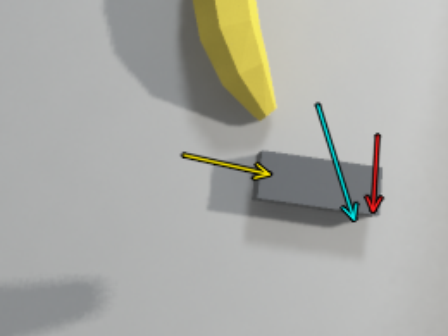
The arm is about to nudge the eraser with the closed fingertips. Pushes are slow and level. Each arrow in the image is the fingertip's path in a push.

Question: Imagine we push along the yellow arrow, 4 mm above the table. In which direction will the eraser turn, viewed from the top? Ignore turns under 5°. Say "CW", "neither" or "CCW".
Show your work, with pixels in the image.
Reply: The push goes from (183, 155) to (268, 174).
In the image, it goes mostly right.
The center of mass is at (316, 184).
The push's line passes through the center of mass.
Pushing right, through the center of mass, slides it with almost no turn.
Answer: neither
